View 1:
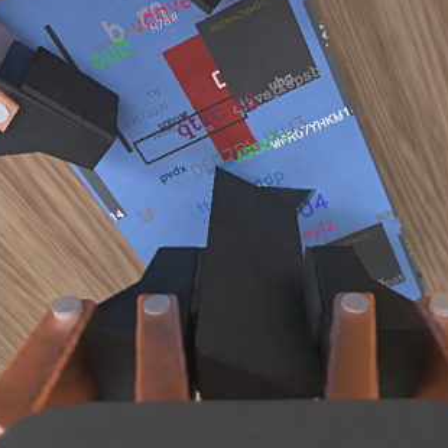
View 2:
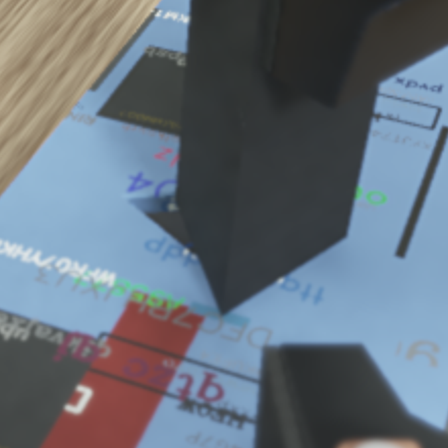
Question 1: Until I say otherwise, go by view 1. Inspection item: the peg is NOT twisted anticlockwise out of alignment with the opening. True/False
True

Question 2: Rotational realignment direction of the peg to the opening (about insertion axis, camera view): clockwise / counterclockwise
counterclockwise

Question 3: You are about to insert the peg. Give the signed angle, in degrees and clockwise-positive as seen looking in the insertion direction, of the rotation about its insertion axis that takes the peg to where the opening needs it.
-26°

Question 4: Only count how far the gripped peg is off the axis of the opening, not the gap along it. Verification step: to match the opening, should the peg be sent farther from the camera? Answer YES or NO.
YES

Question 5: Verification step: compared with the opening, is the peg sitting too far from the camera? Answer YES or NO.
NO

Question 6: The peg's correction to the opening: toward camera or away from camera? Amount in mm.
Away from camera, 2.2 mm.

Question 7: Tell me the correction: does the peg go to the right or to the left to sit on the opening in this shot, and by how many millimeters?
To the right, 7.1 millimeters
